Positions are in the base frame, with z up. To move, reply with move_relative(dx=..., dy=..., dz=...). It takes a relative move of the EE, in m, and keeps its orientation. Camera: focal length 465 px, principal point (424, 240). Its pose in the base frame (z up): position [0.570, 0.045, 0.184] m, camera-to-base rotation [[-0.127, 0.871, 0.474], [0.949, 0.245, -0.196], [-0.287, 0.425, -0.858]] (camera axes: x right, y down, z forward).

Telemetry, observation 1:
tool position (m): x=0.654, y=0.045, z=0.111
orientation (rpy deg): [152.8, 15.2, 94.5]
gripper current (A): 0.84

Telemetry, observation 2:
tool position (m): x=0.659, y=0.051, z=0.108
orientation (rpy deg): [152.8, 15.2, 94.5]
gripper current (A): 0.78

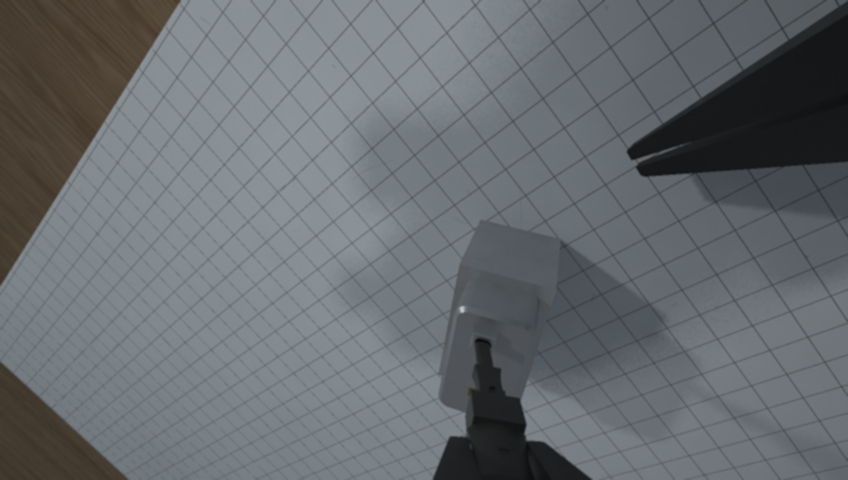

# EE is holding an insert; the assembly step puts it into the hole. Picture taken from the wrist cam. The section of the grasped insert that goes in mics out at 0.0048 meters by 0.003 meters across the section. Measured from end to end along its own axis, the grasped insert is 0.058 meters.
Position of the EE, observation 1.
x=0.654, y=0.045, z=0.111
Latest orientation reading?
[152.8, 15.2, 94.5]
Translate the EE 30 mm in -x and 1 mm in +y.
move_relative(dx=-0.030, dy=0.001, dz=0.000)
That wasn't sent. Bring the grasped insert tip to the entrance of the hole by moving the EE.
move_relative(dx=0.000, dy=0.000, dz=-0.002)
